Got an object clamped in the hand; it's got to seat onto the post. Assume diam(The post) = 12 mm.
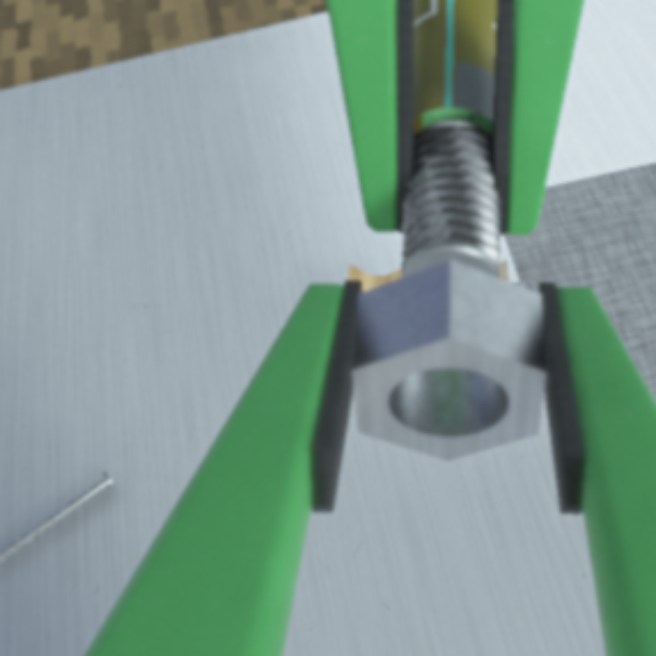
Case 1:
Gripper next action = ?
Swing the object's tail end 3° farther from the camera, pivoting on its leading end. Shift the object 3 mm farther from the camera. Then guide it straight on.
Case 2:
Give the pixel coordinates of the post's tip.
[450, 279]
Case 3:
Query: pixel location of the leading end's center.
[450, 324]
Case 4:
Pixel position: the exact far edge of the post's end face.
[450, 308]
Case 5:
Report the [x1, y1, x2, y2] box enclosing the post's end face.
[401, 248, 499, 308]
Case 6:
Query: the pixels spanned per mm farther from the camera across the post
5.2
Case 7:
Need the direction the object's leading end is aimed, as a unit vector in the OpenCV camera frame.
[-0.01, -0.69, 0.72]
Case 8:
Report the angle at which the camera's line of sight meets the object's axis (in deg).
52
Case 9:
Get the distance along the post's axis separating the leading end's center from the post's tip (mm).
9
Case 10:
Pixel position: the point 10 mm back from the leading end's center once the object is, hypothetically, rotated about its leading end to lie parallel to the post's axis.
[448, 404]
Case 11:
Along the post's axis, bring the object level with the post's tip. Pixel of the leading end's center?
[451, 262]
